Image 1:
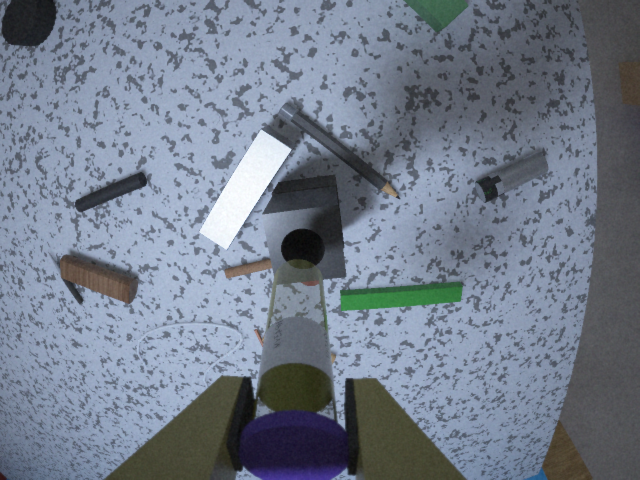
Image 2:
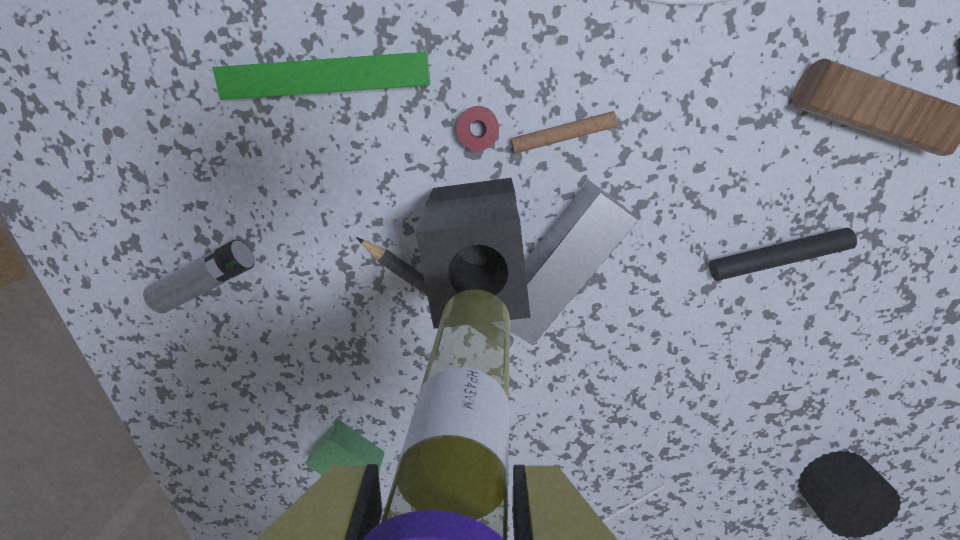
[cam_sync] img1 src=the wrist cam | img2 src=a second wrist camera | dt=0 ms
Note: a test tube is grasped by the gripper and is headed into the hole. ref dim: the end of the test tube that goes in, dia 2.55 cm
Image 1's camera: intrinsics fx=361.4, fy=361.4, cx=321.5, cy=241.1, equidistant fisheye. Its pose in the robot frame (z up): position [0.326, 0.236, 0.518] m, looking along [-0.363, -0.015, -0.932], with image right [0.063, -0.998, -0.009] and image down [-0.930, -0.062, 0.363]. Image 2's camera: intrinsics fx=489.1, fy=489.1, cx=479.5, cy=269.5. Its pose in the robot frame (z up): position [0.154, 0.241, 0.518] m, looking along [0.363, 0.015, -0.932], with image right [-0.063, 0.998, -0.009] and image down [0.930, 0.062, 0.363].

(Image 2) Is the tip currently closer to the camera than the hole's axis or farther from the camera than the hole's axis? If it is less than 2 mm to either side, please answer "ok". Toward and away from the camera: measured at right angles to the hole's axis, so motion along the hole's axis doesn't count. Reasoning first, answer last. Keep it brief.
Image 2: tip at (476, 319), hole at (478, 273)
Image 1: tip at (298, 281), hole at (302, 249)
Let g be the gap along the axis, d the offset away from image 2's camera, and s the offset to the right in image 2
s ≈ -0.3 mm
In image 2 it looks 17.4 mm out along the axis: 0.37 g + 0.93 d = 17.4
In image 1 it looks 16.5 mm out along the axis: 0.39 g - 0.91 d + 0.12 s = 16.5
Solving: g = 44.6 mm, d = 1.0 mm
Answer: ok
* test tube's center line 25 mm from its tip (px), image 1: (297, 306)
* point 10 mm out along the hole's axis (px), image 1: (301, 255)
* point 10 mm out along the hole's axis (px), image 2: (477, 281)
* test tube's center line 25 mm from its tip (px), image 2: (470, 353)
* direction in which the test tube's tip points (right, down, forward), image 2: [0.06, -0.36, 0.93]
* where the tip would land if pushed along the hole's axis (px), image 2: (477, 274)
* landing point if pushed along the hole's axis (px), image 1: (303, 248)
